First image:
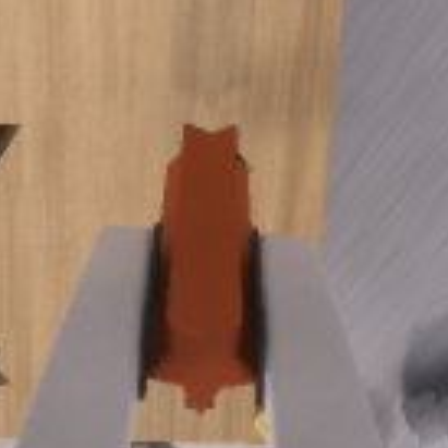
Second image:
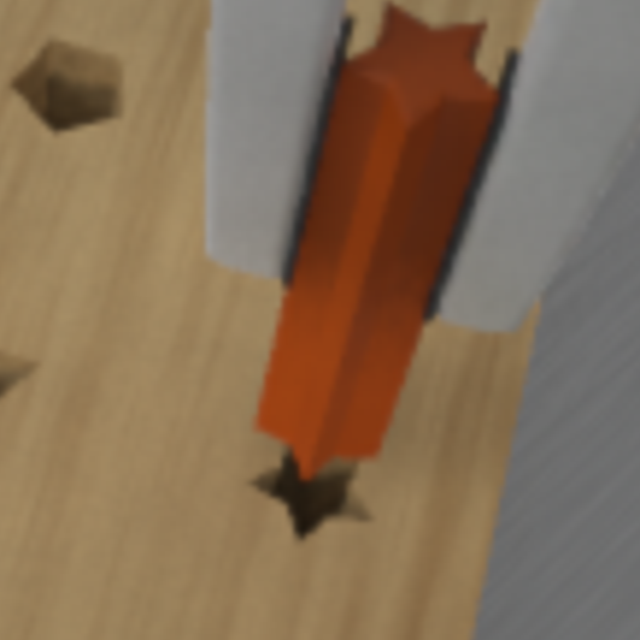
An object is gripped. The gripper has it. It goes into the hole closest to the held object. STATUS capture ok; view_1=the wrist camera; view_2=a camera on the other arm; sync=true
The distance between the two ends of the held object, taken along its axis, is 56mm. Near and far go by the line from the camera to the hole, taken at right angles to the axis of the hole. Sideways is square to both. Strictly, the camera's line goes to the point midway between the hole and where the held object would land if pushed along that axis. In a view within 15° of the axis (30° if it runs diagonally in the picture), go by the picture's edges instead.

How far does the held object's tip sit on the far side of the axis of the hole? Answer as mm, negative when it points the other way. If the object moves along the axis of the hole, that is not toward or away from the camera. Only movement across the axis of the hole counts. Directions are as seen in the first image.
-3
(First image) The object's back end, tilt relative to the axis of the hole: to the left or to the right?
Left
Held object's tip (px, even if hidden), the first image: (207, 153)
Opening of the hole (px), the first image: (214, 157)
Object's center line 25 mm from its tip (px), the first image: (205, 227)
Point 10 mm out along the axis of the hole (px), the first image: (216, 184)
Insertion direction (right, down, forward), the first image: [-0.03, -0.30, 0.95]
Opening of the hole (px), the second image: (314, 484)
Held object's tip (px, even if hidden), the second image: (318, 429)
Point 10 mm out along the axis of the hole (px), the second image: (333, 439)
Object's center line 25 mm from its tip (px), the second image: (357, 293)
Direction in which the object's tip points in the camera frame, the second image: [0.05, 0.51, 0.86]
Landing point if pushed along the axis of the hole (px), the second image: (308, 455)
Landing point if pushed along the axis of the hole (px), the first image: (206, 140)
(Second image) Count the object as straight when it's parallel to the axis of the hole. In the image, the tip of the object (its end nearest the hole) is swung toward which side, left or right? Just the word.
right
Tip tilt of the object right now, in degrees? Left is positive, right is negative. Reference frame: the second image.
-3°
